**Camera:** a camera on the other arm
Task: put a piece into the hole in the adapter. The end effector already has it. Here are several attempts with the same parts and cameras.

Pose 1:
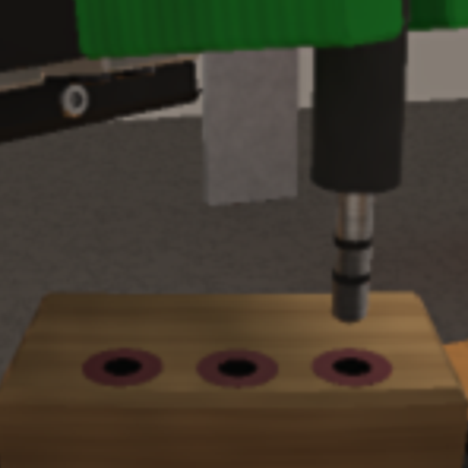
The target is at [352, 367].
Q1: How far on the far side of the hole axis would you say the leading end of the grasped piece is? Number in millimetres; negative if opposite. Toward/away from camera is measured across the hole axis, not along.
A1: -4.4
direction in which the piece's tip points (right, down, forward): [0.01, 0.95, 0.30]

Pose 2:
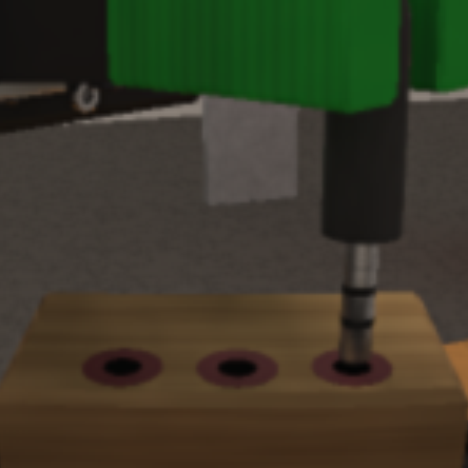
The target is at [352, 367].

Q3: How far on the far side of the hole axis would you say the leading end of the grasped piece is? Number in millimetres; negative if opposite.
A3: 1.2
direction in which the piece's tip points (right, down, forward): [0.00, 0.98, 0.20]
